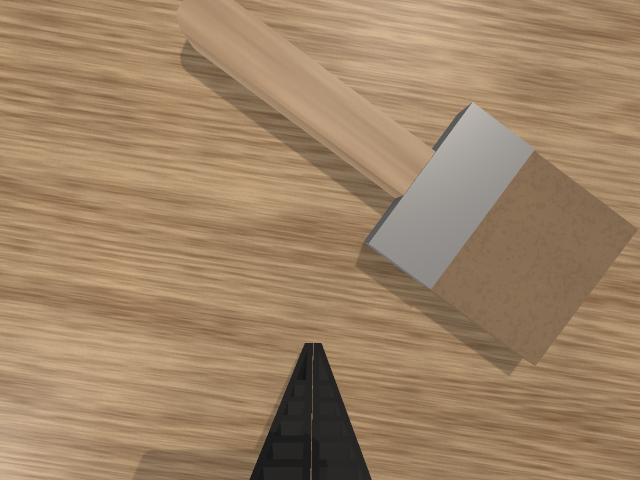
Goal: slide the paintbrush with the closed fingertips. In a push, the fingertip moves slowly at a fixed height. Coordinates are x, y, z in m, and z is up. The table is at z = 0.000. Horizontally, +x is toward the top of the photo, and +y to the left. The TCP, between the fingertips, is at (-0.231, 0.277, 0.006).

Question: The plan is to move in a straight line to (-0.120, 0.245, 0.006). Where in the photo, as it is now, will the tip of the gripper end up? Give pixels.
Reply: (406, 44)

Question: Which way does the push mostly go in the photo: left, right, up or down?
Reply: up

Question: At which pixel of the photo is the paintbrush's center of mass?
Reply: (430, 187)

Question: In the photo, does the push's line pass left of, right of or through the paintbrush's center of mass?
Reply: Left of it

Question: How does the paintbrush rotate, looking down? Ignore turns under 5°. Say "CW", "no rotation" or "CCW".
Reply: CW

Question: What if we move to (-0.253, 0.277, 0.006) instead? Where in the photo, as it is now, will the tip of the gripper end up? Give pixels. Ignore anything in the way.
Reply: (312, 421)

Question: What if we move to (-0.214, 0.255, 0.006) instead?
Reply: (376, 312)

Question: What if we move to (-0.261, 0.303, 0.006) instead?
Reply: (239, 443)

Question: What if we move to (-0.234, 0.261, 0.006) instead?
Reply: (357, 369)
